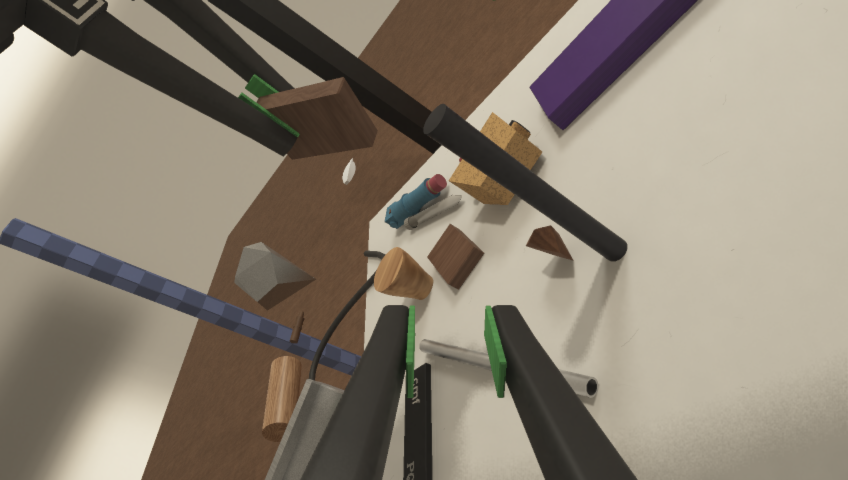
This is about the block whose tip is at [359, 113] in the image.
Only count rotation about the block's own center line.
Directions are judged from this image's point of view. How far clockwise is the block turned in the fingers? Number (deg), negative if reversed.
-5
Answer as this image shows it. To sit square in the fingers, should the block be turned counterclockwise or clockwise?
Clockwise
